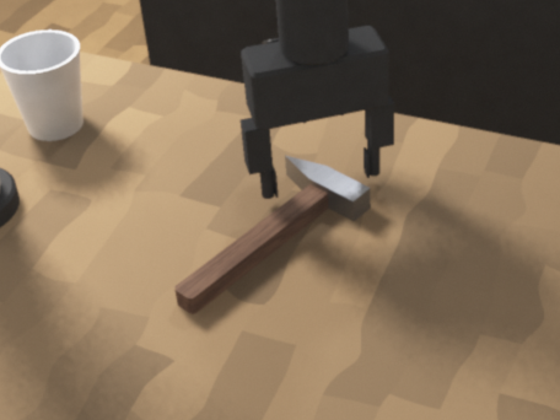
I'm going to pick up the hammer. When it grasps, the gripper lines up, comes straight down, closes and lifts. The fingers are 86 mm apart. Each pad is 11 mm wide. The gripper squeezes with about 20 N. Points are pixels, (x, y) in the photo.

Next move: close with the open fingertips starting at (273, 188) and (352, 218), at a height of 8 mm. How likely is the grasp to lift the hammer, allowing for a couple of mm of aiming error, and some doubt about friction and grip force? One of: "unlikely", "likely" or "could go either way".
could go either way
